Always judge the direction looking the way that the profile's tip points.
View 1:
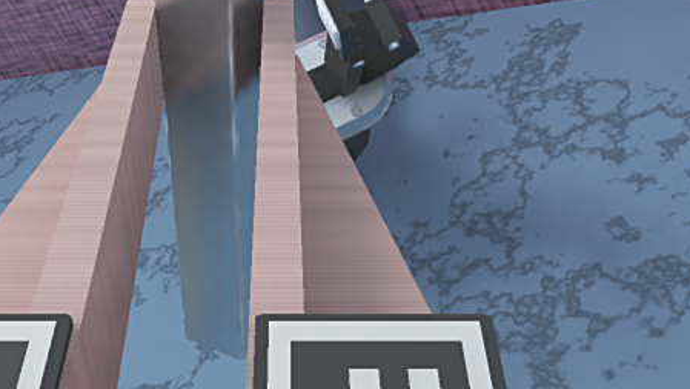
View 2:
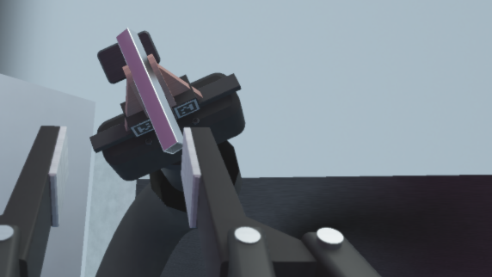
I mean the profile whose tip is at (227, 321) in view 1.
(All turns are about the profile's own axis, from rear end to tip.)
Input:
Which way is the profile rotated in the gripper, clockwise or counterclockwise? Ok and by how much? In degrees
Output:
clockwise, 22°
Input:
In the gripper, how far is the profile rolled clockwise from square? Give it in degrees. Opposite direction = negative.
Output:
22
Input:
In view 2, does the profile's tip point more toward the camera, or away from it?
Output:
toward
